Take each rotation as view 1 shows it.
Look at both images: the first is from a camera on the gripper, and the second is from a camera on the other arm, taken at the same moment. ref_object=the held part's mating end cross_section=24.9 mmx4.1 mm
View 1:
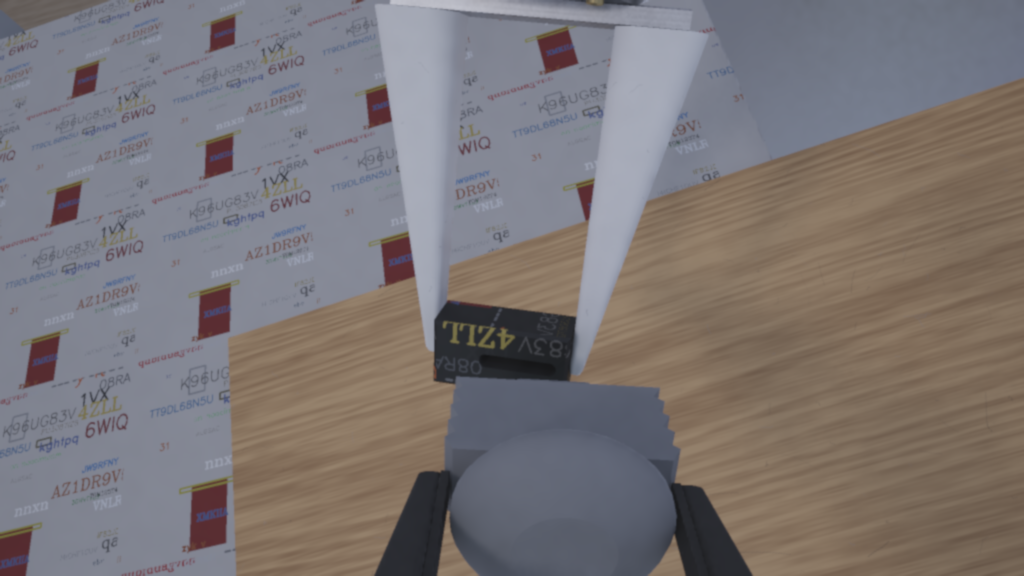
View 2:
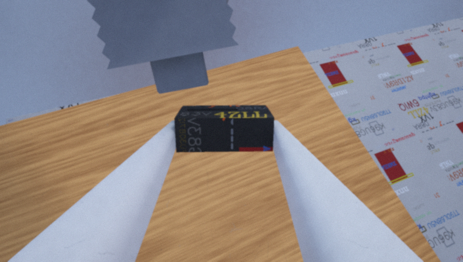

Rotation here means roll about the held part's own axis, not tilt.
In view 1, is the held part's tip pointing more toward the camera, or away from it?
Away
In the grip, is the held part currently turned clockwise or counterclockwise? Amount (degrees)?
0 deg
